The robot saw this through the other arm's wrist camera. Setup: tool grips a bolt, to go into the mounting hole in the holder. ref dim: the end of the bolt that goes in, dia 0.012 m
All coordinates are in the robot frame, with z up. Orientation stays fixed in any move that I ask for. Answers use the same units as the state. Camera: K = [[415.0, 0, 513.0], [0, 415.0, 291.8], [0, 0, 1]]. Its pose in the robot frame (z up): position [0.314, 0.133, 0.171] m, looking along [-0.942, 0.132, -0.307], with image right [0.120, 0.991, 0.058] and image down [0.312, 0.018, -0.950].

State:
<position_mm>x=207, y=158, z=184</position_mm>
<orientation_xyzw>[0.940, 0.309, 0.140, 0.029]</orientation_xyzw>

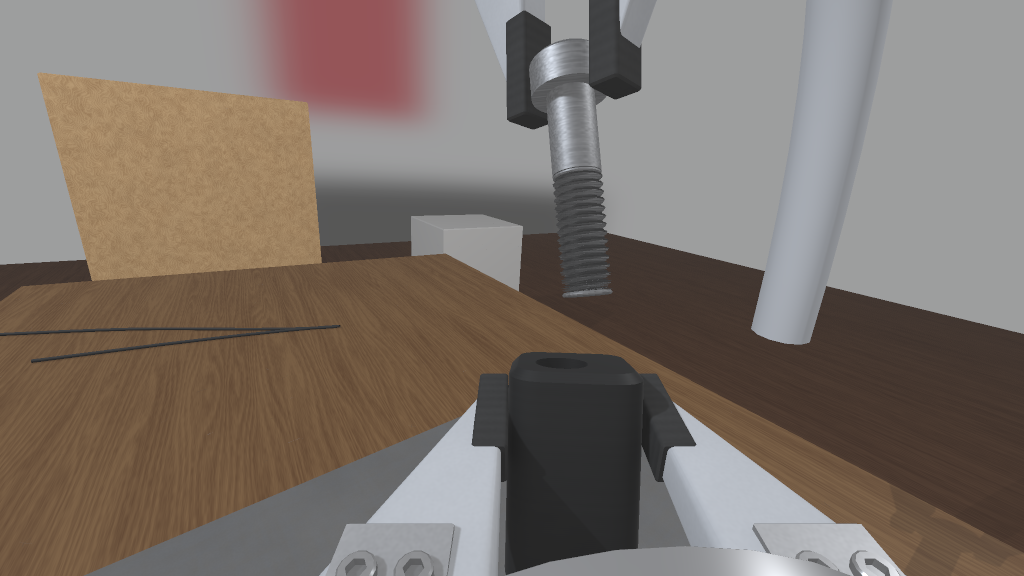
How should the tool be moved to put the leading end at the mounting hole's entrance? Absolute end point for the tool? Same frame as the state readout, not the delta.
x=209, y=153, z=168
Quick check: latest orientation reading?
[0.940, 0.309, 0.140, 0.029]
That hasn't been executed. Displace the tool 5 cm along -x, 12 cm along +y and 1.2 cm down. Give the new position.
x=157, y=278, z=172
